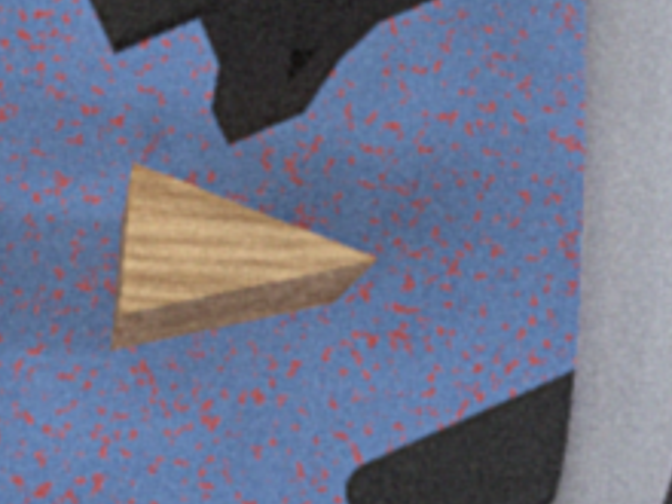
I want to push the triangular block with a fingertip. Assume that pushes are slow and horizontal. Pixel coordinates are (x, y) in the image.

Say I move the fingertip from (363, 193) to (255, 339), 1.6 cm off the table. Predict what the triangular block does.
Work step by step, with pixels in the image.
In the image, it goes mostly down.
The center of mass is at (198, 269). Projected to the push's height, it's at (195, 276).
The push's line passes right of the center of mass.
Pushing down, right of the center of mass, turns it clockwise.
Answer: It slides, and turns clockwise by about 60° (seen from above).
